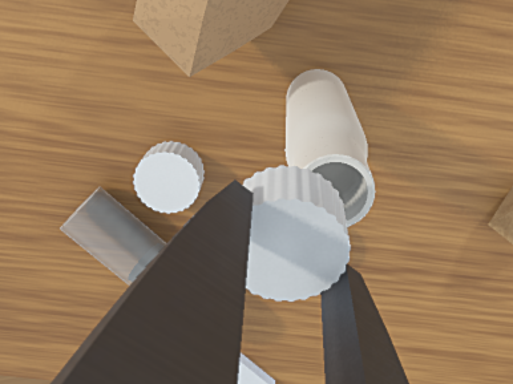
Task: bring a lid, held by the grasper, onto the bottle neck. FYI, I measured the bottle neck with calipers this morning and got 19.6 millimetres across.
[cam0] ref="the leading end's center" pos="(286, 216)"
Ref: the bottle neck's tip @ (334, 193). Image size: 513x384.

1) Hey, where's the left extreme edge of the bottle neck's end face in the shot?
(293, 196)
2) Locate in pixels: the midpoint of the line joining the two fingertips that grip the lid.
(288, 236)
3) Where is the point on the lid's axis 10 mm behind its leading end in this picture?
(286, 242)
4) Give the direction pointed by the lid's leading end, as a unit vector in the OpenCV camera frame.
[0.00, -0.49, 0.87]
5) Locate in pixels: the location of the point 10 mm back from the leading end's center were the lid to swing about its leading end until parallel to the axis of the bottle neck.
(286, 236)
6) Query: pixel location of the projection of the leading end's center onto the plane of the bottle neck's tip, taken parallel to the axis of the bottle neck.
(286, 199)
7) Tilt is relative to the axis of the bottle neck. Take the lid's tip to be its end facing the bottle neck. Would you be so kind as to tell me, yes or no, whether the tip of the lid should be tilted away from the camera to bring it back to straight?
Yes
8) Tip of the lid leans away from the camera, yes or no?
No
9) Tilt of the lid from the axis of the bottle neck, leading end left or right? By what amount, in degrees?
1° right
